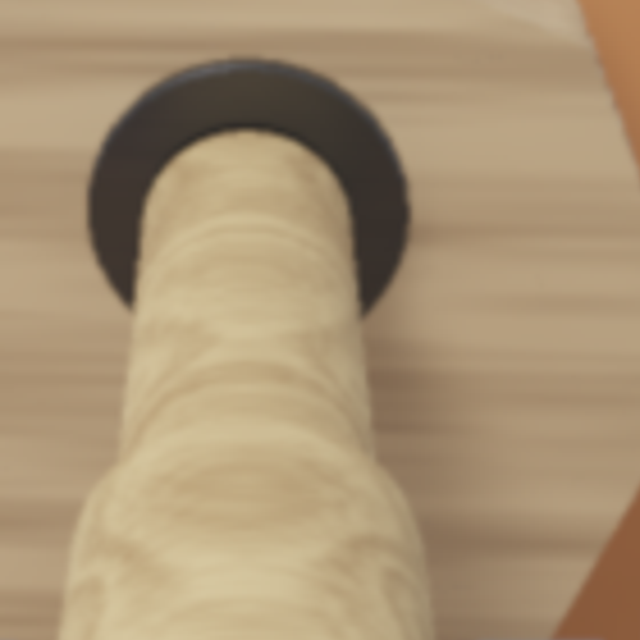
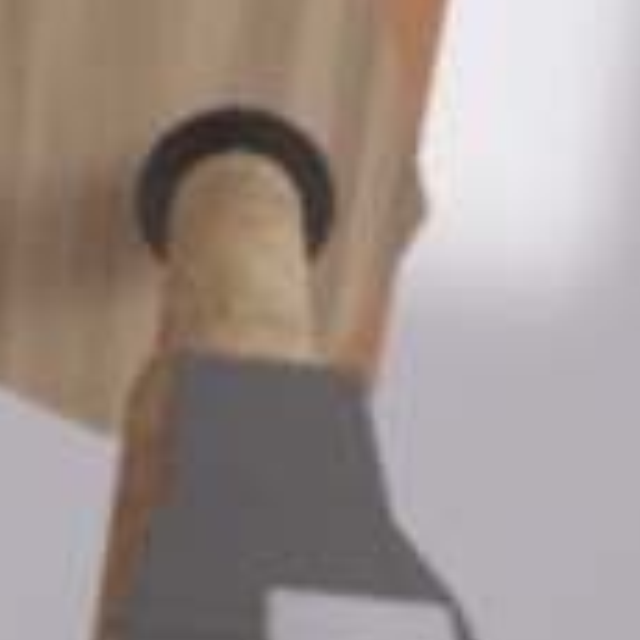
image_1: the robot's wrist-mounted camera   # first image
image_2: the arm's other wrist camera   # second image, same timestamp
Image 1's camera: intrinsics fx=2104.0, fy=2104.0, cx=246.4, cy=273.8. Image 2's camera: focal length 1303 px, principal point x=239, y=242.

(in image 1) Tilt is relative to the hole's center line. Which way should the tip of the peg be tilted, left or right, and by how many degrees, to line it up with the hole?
Right, 2 degrees
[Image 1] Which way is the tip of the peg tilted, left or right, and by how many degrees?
Left, 2 degrees
